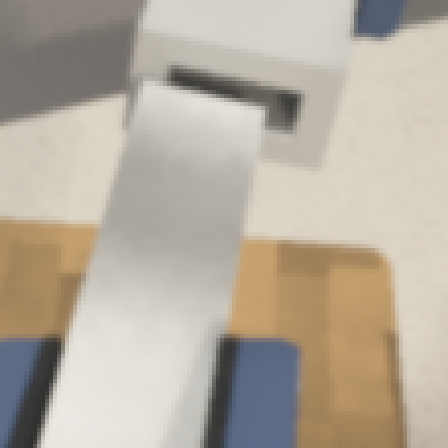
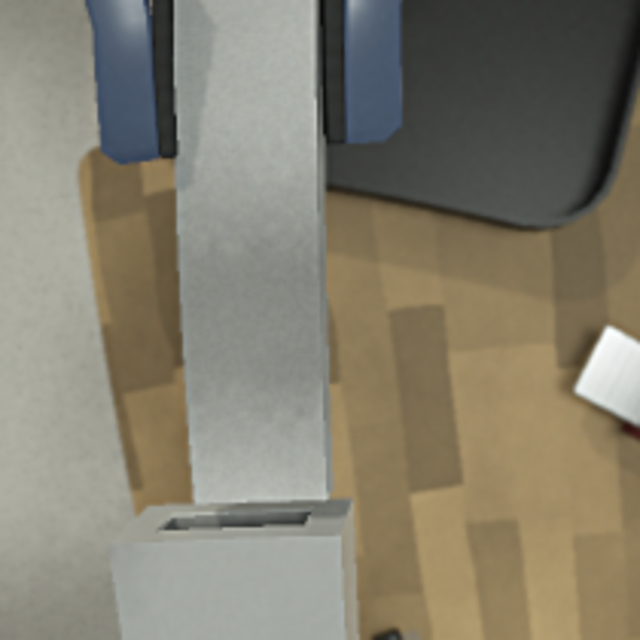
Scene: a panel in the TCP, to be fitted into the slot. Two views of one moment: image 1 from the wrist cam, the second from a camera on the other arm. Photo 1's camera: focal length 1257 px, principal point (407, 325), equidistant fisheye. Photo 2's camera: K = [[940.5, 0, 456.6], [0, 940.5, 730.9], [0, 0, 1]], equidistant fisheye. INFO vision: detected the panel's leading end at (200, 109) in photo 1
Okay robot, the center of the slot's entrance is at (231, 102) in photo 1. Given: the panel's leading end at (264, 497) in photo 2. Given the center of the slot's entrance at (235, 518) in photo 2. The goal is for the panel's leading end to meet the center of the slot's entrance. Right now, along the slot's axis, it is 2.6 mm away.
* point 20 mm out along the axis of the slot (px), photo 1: (212, 191)
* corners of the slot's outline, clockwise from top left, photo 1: (170, 66), (303, 95), (291, 136), (162, 109)
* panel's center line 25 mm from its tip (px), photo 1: (171, 231)
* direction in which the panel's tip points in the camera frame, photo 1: [0.03, -0.73, 0.68]
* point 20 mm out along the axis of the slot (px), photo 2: (225, 368)
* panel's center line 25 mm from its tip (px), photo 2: (254, 306)
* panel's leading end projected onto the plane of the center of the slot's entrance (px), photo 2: (266, 516)
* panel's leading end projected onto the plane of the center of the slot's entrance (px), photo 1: (203, 98)
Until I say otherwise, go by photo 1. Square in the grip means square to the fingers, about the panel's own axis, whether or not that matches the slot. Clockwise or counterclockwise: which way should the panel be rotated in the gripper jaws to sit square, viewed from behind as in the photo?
Counterclockwise
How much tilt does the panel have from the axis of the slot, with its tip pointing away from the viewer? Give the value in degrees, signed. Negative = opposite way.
-2
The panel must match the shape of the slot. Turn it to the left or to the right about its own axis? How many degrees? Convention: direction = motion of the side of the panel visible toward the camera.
2 degrees left
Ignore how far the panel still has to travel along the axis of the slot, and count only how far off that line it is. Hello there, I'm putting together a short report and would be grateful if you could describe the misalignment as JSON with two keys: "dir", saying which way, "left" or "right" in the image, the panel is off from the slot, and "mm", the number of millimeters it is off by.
{"dir": "left", "mm": 4}
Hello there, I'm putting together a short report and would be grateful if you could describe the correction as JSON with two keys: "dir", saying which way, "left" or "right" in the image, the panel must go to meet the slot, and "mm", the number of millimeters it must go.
{"dir": "right", "mm": 4}
